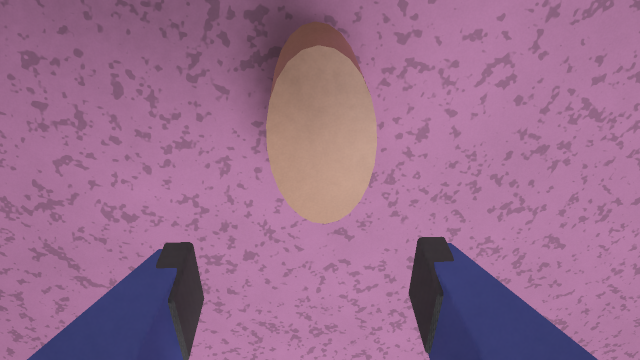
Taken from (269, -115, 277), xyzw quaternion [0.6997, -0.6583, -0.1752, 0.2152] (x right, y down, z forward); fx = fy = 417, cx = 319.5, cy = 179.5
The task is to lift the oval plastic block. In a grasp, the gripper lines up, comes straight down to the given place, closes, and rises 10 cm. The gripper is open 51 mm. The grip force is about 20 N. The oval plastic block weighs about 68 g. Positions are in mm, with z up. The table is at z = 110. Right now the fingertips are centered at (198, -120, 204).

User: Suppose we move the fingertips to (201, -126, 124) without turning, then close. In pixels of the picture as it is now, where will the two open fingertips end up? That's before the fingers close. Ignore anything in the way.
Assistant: (256, 121) and (384, 119)

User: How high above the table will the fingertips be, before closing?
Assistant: 14 mm

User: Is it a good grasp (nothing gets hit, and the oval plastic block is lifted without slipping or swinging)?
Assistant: Yes
